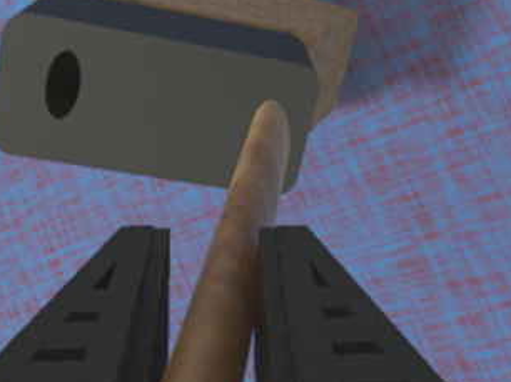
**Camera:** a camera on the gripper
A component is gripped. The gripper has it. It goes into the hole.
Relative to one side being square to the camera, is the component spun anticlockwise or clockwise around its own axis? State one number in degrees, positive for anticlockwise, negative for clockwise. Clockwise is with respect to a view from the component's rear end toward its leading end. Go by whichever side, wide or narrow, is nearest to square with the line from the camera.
11
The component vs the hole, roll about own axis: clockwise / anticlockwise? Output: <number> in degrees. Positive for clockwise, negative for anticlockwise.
-10
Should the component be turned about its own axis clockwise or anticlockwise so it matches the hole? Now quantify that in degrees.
Clockwise, 10°
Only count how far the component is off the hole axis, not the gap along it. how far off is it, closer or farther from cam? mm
closer, 14.7 mm
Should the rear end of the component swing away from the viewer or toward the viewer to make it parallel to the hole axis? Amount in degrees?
Toward, 5°
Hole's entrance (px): (63, 85)
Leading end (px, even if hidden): (270, 140)
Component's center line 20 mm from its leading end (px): (252, 208)
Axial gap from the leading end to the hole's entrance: 33.5 mm
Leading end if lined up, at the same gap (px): (8, 158)
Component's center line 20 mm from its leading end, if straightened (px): (280, 205)
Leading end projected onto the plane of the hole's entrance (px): (259, 73)
